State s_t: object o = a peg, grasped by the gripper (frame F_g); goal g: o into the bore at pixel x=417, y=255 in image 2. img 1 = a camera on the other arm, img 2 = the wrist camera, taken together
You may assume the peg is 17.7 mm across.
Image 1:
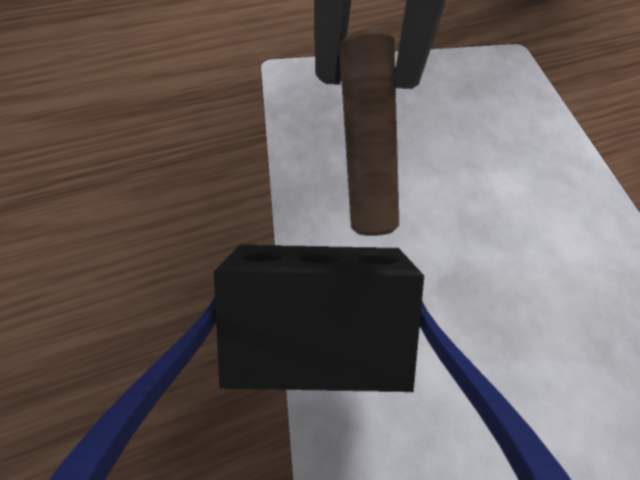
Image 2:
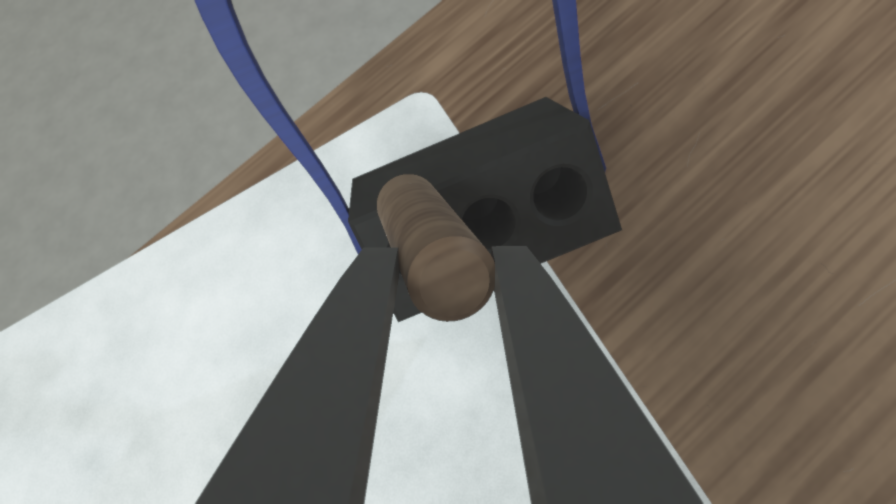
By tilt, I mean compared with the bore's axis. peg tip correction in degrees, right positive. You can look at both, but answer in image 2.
6

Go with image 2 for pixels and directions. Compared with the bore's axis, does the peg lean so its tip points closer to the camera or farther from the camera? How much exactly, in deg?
farther, 3°

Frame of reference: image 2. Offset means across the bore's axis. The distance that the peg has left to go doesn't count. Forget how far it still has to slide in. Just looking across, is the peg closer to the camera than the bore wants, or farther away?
closer

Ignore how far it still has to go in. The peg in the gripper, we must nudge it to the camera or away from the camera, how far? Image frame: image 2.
Away from the camera, 23.2 mm.
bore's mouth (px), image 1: (376, 257)
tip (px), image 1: (375, 231)
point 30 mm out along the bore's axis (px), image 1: (380, 189)
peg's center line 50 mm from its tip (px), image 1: (368, 84)
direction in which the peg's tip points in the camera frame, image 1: [0.08, 0.97, 0.24]
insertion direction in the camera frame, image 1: [-0.02, 0.98, 0.22]
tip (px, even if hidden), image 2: (406, 203)
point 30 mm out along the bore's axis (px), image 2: (425, 296)
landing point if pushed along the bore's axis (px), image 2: (404, 187)
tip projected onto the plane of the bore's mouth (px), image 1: (372, 273)

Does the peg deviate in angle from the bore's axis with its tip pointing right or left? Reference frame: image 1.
right

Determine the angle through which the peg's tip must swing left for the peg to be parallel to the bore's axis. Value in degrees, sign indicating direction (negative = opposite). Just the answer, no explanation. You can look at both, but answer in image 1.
+6
